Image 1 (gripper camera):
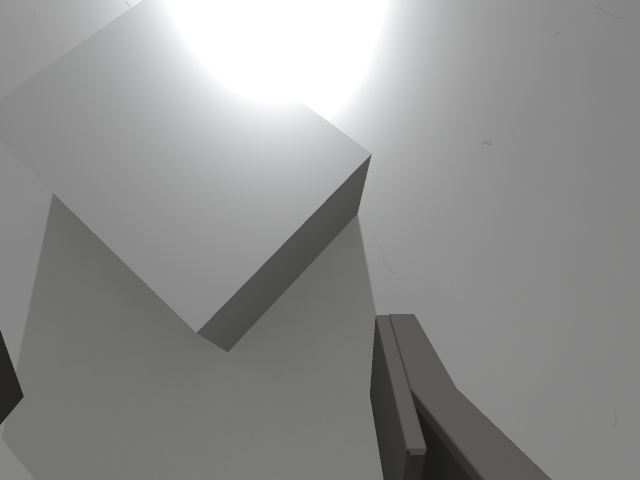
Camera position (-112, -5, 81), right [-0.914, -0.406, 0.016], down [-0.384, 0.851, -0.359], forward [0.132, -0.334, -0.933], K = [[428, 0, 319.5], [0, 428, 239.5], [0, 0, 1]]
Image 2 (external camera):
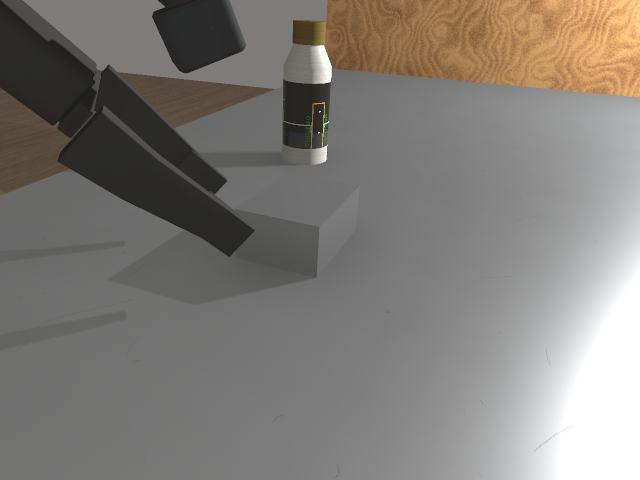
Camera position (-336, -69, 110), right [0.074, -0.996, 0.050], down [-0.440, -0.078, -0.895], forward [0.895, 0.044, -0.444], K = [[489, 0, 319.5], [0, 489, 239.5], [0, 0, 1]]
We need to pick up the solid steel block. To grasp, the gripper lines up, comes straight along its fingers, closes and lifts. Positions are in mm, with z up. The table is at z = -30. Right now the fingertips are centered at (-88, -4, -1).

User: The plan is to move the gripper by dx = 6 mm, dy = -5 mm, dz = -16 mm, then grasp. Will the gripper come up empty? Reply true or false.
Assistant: true

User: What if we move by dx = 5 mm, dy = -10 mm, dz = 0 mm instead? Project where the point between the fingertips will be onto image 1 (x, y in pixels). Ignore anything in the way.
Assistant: (198, 298)
